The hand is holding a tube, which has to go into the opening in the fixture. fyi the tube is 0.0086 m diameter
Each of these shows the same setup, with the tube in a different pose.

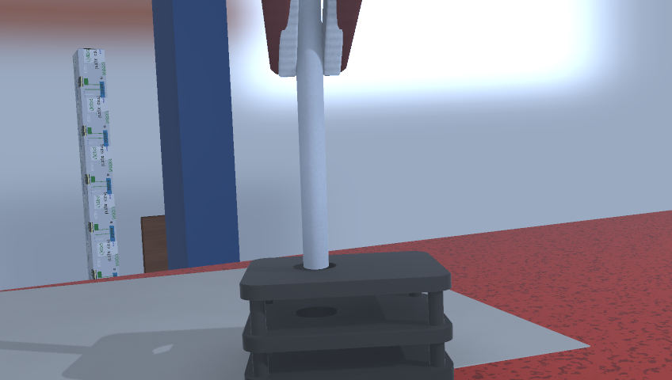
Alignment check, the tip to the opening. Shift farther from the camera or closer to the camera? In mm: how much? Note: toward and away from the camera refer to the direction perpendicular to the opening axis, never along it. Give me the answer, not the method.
7.6 mm farther
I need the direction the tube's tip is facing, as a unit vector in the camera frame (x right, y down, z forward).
[0.03, 0.98, 0.20]

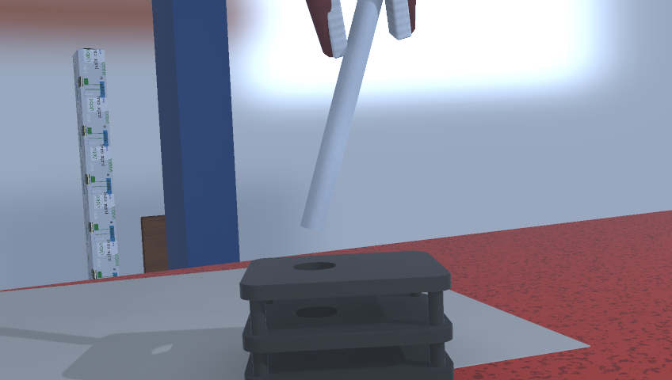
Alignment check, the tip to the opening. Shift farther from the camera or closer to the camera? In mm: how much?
2.0 mm closer
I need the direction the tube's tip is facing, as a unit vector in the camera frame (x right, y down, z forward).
[-0.25, 0.97, 0.06]

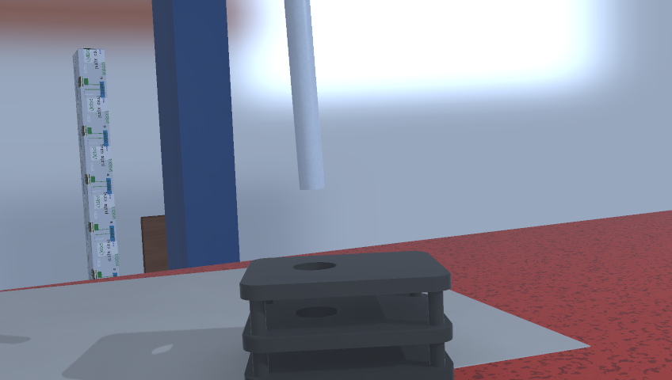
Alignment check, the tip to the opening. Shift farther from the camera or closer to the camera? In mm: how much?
4.0 mm farther
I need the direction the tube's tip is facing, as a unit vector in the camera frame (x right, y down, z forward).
[0.08, 0.99, 0.11]

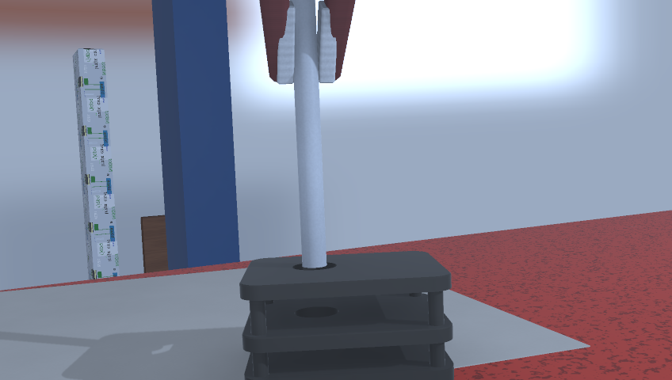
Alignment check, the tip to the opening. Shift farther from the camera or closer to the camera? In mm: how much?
0.0 mm
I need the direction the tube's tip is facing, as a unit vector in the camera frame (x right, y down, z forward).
[0.04, 1.00, 0.08]

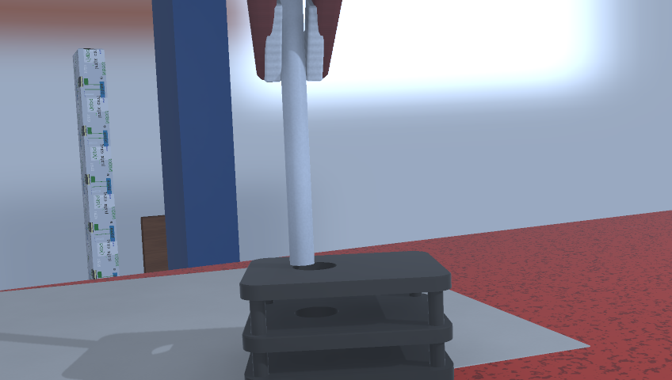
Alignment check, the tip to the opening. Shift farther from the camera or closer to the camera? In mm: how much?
0.5 mm closer
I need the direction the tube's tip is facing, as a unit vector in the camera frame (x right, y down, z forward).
[0.04, 1.00, 0.08]

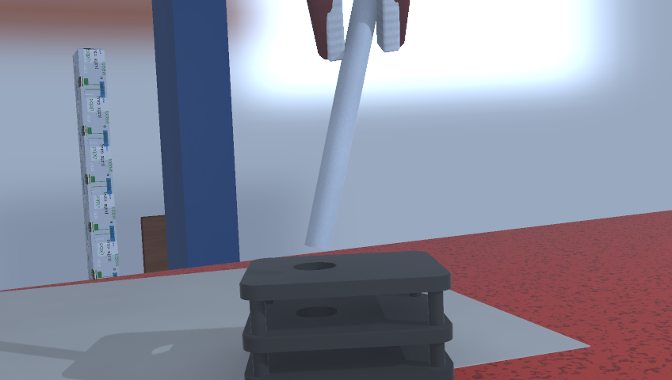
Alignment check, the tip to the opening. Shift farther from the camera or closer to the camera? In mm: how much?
16.4 mm farther
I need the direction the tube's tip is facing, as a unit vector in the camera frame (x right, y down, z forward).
[-0.20, 0.98, 0.00]

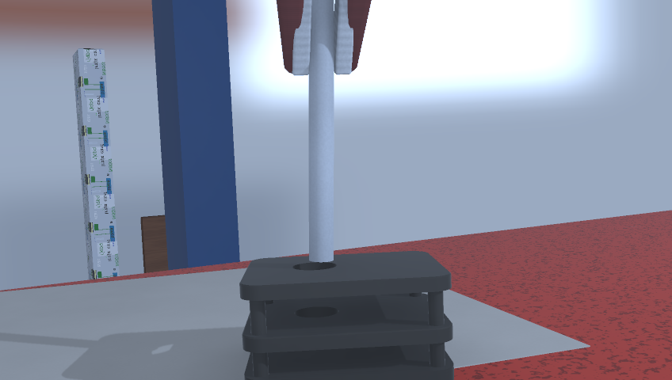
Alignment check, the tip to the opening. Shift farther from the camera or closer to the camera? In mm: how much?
2.2 mm farther
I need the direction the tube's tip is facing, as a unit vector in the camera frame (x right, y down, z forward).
[0.00, 0.99, 0.10]

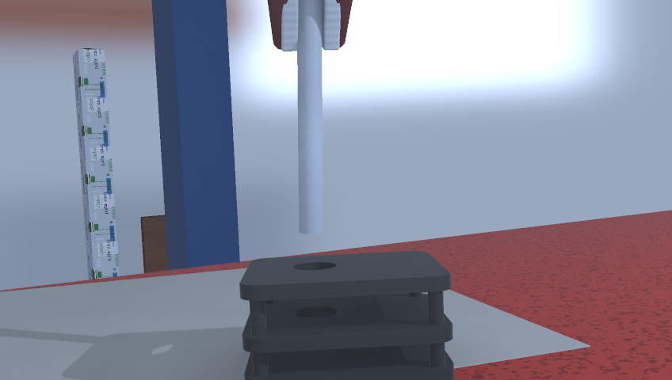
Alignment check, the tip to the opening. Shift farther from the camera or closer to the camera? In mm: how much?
4.6 mm closer
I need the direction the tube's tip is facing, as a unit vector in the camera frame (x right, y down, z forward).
[0.00, 0.99, 0.11]
